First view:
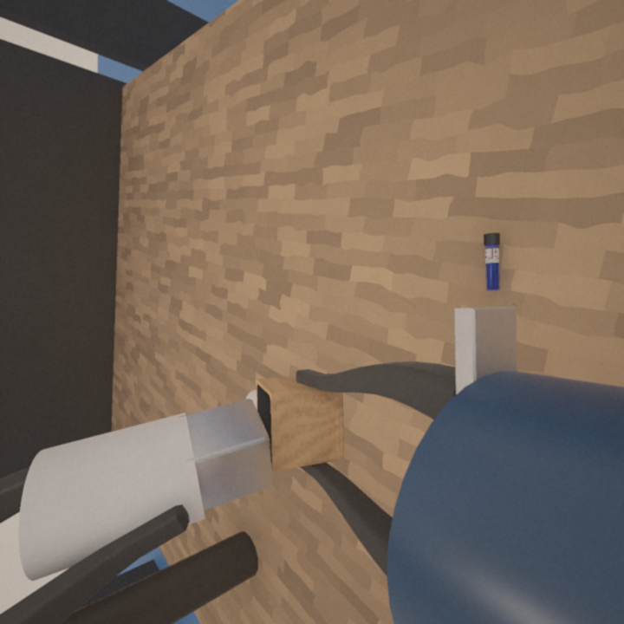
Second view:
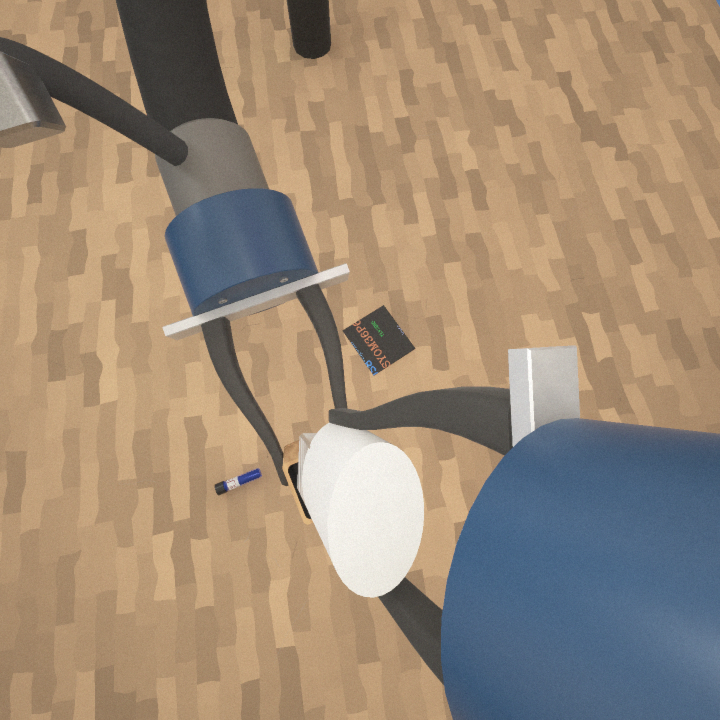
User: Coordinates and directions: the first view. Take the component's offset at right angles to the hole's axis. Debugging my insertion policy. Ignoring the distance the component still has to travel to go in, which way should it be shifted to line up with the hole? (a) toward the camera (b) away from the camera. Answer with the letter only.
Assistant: b
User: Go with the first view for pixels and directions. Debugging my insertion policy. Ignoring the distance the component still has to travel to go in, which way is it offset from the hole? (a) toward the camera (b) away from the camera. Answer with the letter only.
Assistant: a
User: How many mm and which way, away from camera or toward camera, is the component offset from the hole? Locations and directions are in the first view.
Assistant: 10.0 mm toward the camera.
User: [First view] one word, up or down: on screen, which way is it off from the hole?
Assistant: down
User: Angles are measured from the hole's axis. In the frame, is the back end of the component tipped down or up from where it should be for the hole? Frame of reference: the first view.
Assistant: down
